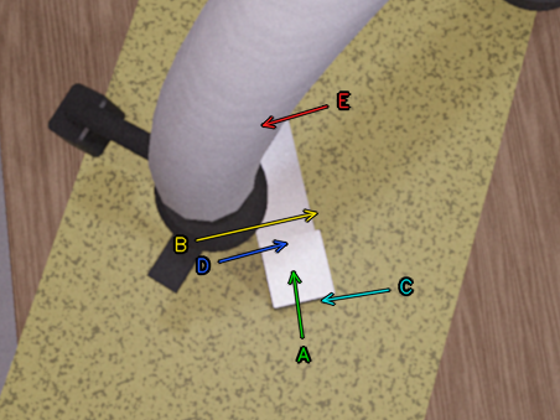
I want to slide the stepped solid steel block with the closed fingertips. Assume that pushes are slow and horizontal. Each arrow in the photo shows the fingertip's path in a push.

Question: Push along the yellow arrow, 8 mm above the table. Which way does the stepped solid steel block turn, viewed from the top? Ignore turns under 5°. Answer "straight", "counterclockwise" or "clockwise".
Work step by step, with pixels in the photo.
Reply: The push goes from (196, 240) to (315, 213).
In the photo, it goes mostly right.
The center of mass is at (288, 241).
The push's line passes above the center of mass.
Pushing right, above the center of mass, turns it clockwise.
Answer: clockwise
